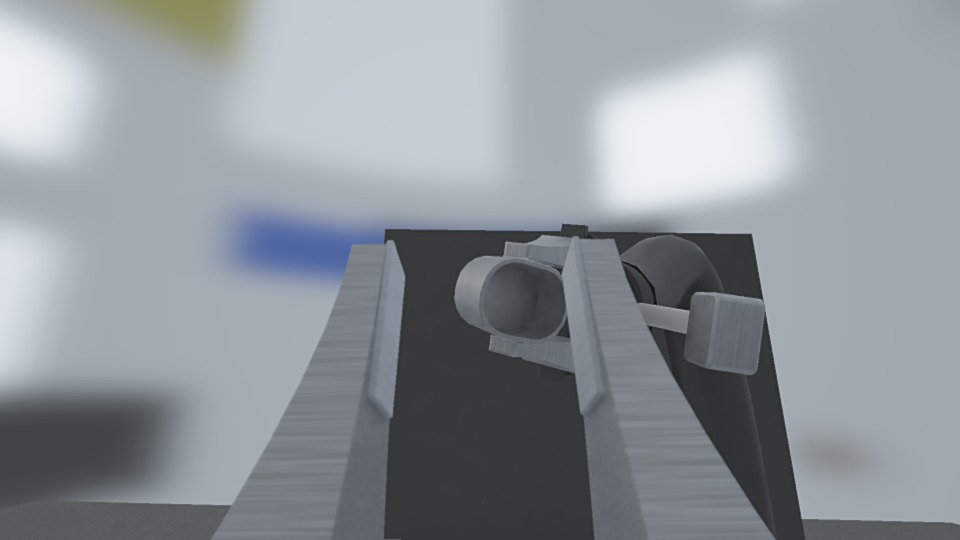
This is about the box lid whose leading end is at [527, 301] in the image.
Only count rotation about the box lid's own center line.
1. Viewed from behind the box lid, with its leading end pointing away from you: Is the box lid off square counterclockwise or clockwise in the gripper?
Counterclockwise

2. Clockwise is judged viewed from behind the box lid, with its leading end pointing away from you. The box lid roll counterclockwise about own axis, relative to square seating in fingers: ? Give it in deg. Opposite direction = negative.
5

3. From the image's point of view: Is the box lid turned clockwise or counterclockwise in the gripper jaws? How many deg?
Clockwise, 5°
